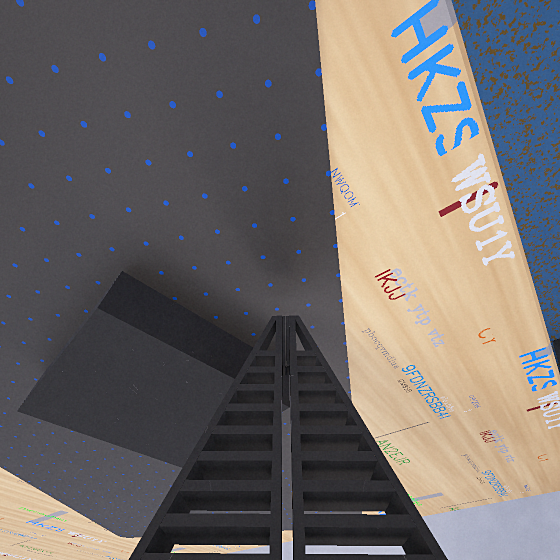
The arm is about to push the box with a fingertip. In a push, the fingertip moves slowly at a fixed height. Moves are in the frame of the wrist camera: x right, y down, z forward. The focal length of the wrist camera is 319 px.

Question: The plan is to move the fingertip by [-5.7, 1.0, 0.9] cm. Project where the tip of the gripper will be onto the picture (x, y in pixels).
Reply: [156, 341]

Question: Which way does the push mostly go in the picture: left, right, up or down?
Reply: left

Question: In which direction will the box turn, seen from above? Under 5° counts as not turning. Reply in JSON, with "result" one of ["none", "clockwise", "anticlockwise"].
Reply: {"result": "anticlockwise"}
